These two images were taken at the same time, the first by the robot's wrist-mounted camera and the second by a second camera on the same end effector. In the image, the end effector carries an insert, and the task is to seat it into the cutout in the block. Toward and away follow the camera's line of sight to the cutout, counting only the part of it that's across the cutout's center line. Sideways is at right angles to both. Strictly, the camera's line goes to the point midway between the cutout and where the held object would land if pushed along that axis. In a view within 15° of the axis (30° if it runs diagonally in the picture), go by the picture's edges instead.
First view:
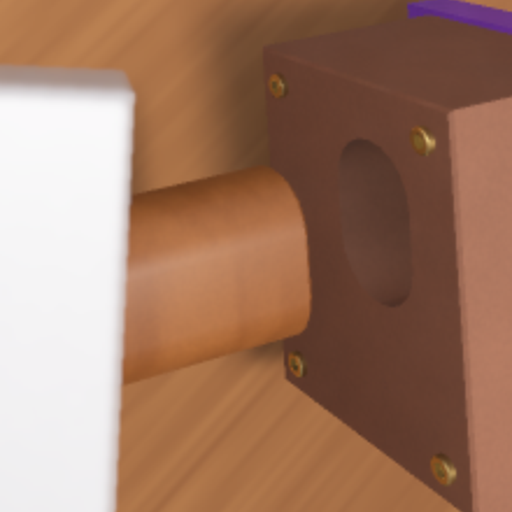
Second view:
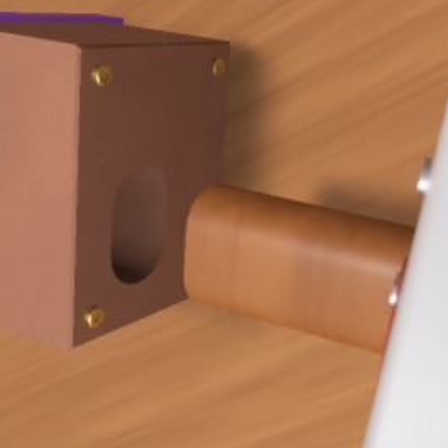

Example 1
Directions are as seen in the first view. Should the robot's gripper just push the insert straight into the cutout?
Yes. It's lined up and straight, so slide it straight in.
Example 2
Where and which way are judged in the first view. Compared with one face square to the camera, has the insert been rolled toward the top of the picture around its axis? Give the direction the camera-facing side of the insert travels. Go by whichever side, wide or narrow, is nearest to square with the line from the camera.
no
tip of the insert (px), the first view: (280,247)
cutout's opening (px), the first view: (374,221)
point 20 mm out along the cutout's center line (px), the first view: (261,251)
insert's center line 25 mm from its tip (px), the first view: (127,288)
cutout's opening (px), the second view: (140,225)
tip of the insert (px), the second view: (207,242)
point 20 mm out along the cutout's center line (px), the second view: (221,246)
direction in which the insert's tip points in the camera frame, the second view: [-0.91, -0.18, 0.36]
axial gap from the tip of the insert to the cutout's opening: 16.9 mm
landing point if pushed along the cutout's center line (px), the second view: (139,225)
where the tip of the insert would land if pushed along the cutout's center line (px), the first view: (375,223)
